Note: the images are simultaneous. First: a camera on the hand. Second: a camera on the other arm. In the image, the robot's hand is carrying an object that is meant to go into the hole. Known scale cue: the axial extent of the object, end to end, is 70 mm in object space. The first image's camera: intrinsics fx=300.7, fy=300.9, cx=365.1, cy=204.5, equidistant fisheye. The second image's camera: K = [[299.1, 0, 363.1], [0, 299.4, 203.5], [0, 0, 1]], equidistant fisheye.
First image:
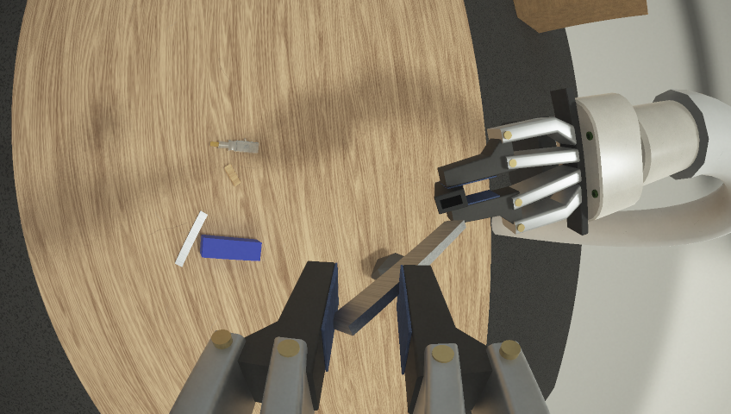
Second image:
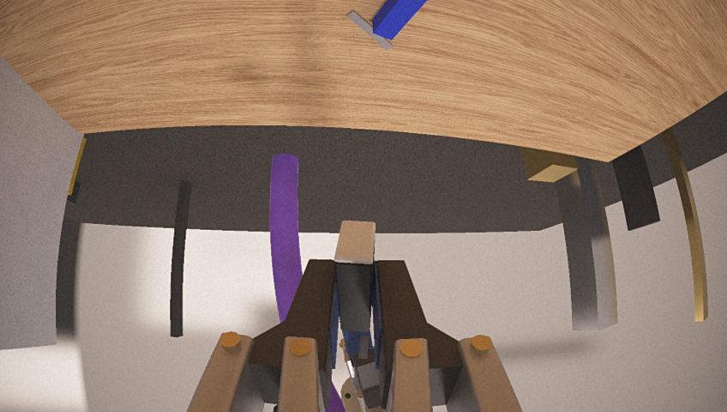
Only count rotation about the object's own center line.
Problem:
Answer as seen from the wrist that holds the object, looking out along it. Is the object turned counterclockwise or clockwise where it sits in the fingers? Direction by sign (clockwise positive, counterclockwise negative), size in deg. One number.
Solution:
-27
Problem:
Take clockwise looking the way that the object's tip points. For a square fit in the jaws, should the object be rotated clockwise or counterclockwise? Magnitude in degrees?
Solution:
27 degrees clockwise
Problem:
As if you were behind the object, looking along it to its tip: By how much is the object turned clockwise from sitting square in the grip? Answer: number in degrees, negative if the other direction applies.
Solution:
-27
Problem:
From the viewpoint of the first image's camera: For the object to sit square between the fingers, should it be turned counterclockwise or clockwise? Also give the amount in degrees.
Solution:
27 degrees clockwise
